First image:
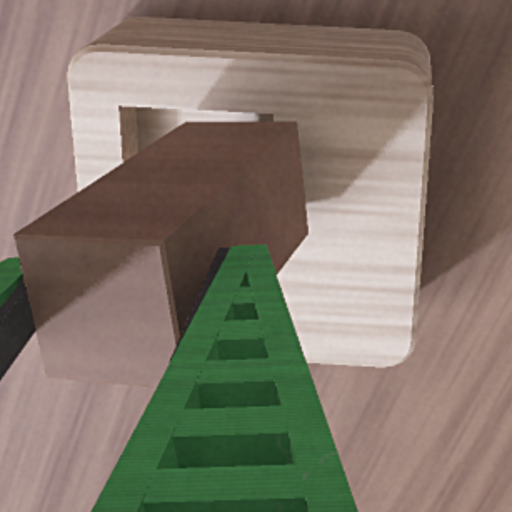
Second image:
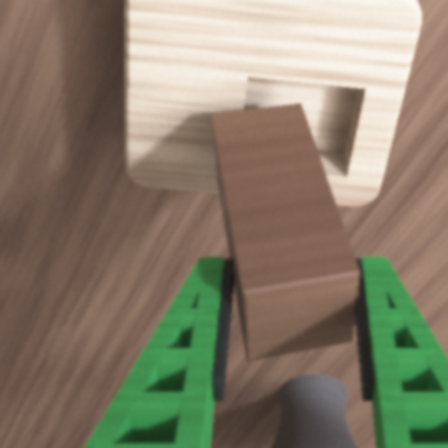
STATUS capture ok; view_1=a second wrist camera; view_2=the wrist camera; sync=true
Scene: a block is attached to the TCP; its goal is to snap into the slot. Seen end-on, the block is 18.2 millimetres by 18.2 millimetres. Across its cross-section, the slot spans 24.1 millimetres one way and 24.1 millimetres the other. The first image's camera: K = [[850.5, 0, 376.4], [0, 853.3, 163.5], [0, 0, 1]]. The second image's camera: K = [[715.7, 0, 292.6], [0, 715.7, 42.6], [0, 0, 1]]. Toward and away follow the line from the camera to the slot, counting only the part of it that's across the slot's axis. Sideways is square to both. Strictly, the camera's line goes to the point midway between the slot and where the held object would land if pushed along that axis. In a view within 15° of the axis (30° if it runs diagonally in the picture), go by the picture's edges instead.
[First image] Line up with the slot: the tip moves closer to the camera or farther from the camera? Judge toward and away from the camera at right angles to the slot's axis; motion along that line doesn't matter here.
farther

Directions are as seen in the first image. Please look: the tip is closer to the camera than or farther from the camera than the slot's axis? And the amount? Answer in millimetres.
closer, 5.9 mm

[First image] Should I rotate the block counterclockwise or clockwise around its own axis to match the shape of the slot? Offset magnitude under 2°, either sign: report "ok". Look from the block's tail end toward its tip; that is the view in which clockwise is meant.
clockwise
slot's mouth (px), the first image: (198, 182)
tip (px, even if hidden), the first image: (248, 176)
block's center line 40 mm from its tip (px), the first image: (114, 300)
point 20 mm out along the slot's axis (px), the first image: (164, 238)
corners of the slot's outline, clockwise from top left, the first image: (118, 105), (273, 114), (273, 253), (128, 245)
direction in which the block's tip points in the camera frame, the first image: [0.24, -0.34, 0.91]
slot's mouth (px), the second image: (299, 129)
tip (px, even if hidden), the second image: (257, 140)
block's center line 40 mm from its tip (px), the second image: (297, 302)
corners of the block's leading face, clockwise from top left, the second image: (213, 113), (298, 103), (298, 165), (218, 177)
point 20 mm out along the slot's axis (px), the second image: (300, 196)
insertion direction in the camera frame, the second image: [0.00, -0.53, 0.85]
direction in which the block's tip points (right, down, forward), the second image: [-0.20, -0.55, 0.81]
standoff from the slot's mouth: 2.3 mm
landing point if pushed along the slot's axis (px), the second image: (258, 134)
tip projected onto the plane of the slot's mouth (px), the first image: (251, 171)

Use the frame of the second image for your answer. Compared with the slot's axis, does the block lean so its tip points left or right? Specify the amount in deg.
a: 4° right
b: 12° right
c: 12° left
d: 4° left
c

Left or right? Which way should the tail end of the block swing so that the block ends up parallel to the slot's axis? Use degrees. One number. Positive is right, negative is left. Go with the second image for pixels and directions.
-12

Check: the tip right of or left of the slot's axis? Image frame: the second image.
left

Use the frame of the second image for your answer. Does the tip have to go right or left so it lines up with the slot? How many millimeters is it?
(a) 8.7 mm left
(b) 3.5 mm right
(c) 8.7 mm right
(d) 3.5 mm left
c
